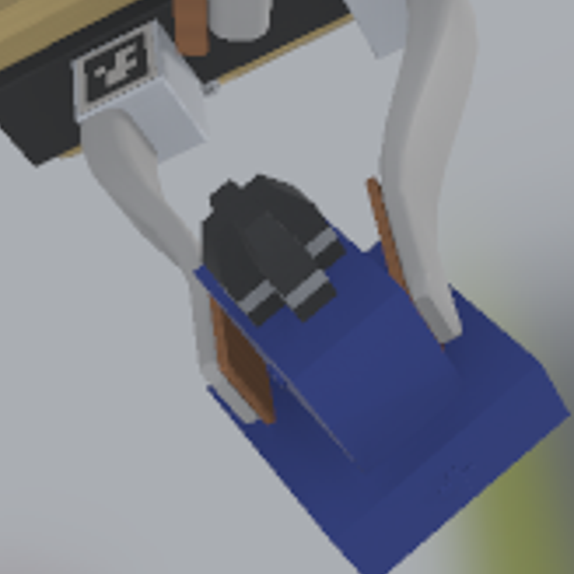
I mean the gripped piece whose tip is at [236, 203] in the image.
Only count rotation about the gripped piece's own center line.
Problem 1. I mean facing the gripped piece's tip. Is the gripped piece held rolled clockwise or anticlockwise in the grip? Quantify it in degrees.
anticlockwise, 24°
